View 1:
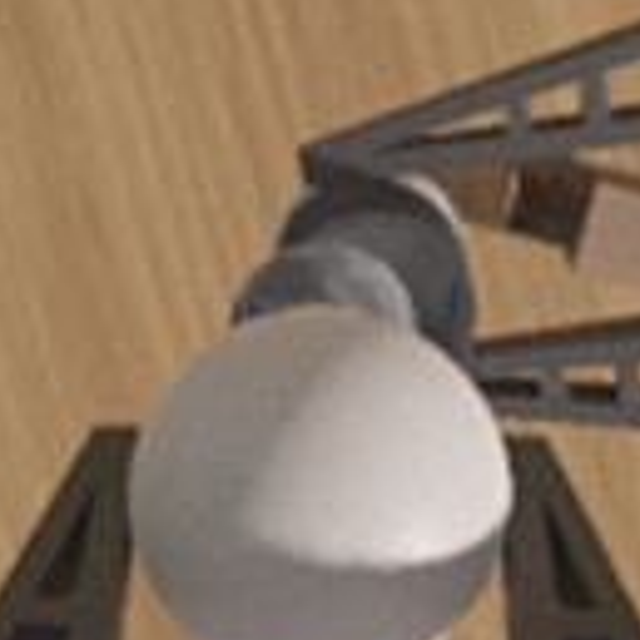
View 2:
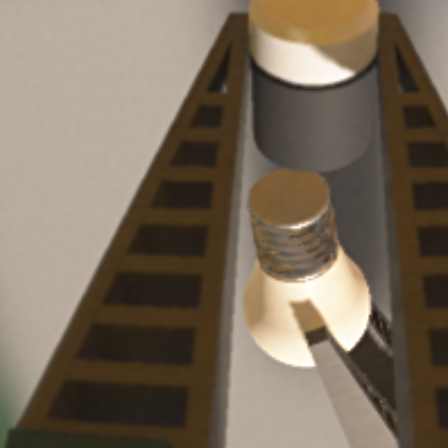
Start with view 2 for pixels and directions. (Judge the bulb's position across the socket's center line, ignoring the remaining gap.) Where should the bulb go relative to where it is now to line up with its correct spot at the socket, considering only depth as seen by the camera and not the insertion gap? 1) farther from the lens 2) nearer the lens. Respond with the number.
2

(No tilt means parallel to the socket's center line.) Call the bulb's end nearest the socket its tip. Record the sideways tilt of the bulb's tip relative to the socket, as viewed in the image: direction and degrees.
Left, 6°

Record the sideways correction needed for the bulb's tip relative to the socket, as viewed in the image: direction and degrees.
Right, 6°

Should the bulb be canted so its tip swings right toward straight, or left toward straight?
Right

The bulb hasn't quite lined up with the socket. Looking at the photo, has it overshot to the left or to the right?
It has overshot to the left.

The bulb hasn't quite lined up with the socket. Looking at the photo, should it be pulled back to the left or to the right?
It should be pulled back to the right.

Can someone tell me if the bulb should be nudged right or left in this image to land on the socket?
It should be nudged right.
